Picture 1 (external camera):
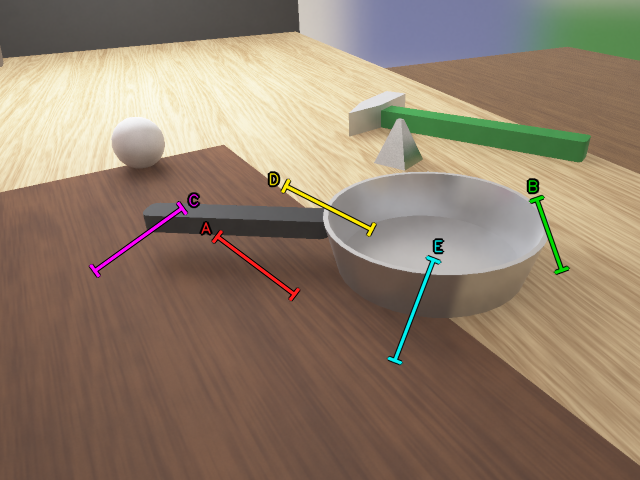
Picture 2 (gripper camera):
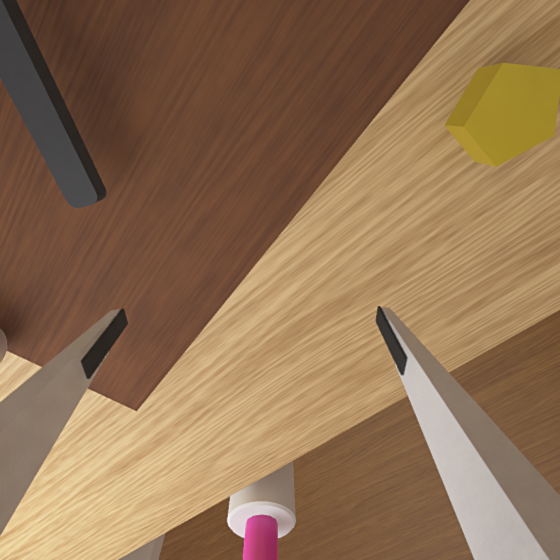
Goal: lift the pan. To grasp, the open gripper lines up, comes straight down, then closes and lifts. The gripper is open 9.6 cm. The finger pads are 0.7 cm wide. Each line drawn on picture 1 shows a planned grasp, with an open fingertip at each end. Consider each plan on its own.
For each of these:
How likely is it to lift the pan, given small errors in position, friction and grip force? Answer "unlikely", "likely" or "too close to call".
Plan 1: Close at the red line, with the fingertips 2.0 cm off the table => unlikely
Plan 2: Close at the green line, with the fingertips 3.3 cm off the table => unlikely
